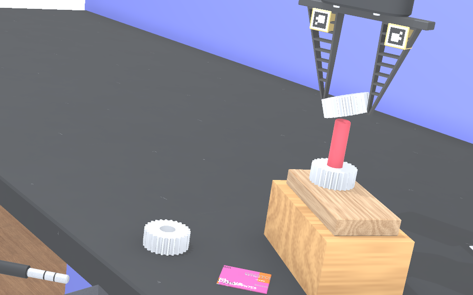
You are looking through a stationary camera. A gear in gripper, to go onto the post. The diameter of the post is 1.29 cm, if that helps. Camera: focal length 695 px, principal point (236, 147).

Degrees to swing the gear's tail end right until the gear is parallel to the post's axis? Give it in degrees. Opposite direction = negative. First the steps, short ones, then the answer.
Leading end at (347, 114)
10 mm back along its center line: (346, 101)
If it were straight, that would be at (350, 102)
The difference has a component of 4.1 px left
At about 1.26 px/mm, that's 4.1 / 1.26 = 3.3 mm
Its tail end leans asin(3.3 / 10) = 19° that way, so its leading end points right
Answer: 19
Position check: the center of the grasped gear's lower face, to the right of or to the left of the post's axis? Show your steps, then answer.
Leading end at (347, 114), post at (343, 120)
Gap along the axis ≈ 7.0 mm
Pushed straight on, it lands at (346, 122)
Its miss has a component of 3.3 px right
Scale that way ≈ 1.25 px/mm
Offset = 3.3 / 1.25 = 2.6 mm
Answer: right
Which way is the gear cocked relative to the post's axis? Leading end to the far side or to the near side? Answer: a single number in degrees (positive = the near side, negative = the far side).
8
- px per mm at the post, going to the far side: 0.3
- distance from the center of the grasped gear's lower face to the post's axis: 5.1 mm
